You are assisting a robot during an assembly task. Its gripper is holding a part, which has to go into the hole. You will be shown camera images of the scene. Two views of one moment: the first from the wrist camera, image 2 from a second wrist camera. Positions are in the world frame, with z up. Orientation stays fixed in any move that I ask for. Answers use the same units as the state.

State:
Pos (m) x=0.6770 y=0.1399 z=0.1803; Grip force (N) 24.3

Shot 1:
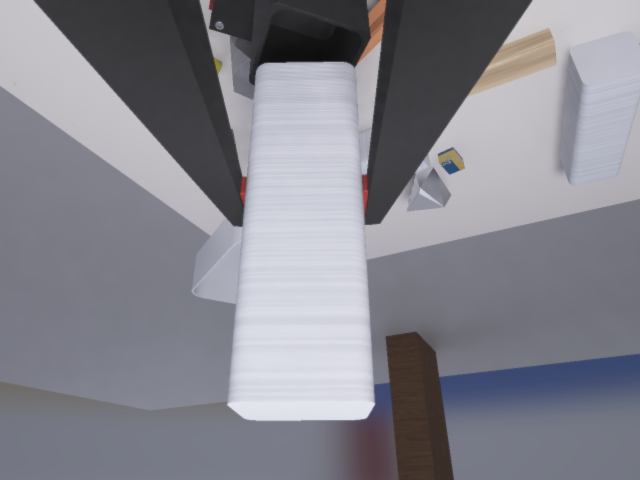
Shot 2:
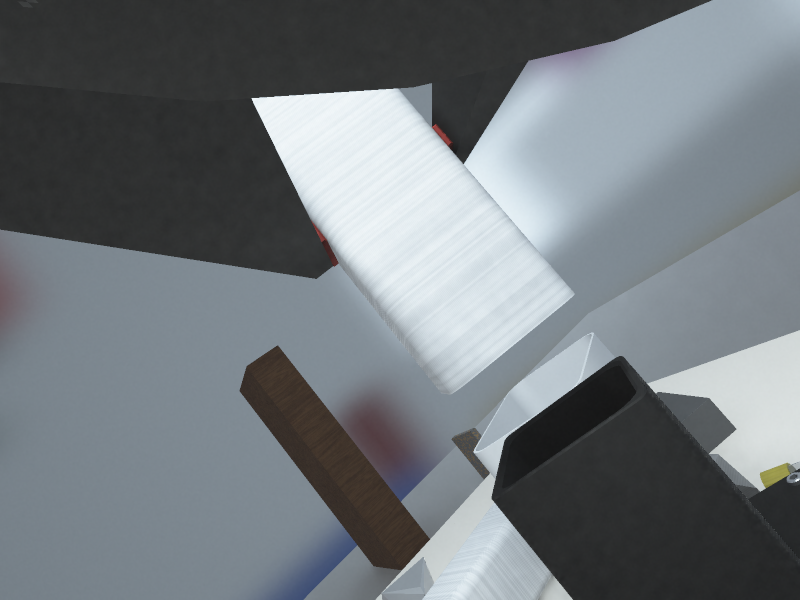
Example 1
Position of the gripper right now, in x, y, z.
x=0.6770 y=0.1399 z=0.1803
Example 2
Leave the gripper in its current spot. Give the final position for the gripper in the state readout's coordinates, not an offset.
x=0.6770 y=0.1399 z=0.1803
